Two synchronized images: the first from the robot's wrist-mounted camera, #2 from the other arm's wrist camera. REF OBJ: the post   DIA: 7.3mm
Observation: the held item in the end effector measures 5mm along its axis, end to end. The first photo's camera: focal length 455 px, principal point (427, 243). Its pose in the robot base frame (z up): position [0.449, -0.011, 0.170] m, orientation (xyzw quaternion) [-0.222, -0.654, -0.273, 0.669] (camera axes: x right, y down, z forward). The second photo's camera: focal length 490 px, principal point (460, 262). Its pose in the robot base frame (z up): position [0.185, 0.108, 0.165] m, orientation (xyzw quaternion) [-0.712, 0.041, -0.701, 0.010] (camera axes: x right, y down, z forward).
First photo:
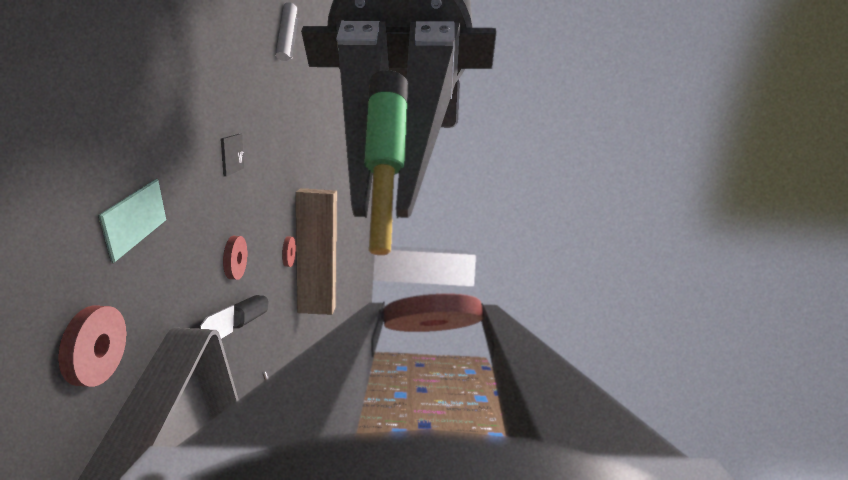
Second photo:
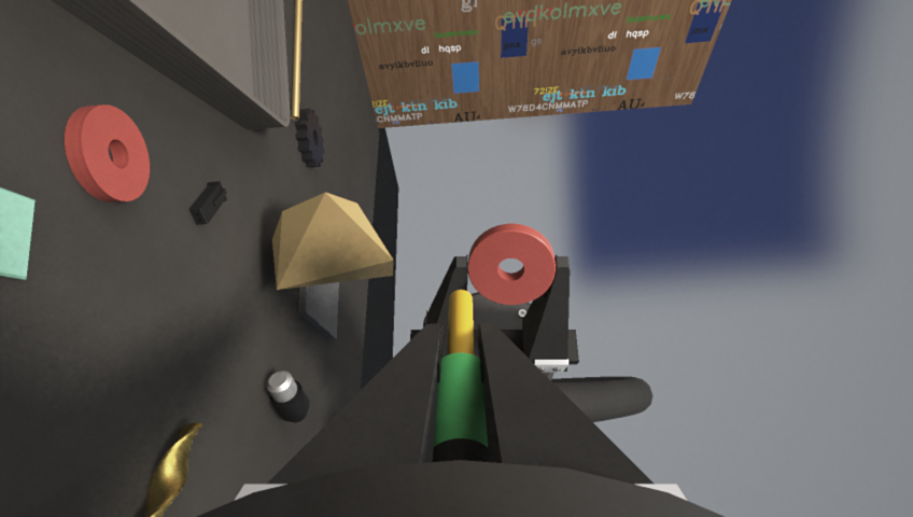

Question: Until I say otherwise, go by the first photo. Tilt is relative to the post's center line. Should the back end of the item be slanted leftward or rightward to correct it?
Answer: It should be slanted leftward.
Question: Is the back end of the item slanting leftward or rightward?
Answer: It slants rightward.
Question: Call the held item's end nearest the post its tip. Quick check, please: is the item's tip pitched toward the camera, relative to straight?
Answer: No
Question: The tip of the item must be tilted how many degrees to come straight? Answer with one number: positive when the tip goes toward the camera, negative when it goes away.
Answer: +3°
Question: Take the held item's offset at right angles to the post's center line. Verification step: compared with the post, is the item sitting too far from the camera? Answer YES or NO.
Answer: NO
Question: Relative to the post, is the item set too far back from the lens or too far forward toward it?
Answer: Too far forward toward the lens, 2.3 mm.
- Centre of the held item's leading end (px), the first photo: (432, 305)
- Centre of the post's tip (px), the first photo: (379, 252)
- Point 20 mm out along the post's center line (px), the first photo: (376, 314)
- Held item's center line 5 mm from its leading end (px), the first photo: (433, 321)
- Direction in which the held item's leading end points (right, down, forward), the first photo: [-0.07, -0.93, 0.35]
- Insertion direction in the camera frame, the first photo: [0.02, -0.95, 0.31]
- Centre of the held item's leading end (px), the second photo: (511, 269)
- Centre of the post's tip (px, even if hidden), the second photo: (460, 297)
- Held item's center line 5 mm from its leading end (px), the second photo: (511, 262)
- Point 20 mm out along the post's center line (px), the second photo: (460, 262)
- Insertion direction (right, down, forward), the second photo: [0.00, 0.56, -0.83]
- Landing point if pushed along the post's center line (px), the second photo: (515, 300)
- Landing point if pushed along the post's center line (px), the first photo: (433, 252)
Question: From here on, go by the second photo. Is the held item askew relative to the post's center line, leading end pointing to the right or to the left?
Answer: Left
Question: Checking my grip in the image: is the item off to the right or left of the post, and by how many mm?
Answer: Right, 17.3 mm
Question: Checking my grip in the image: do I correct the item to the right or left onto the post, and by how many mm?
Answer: Left, 17.3 mm
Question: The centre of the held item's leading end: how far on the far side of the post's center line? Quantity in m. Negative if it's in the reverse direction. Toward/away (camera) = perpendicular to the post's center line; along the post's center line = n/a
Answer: 0.0028
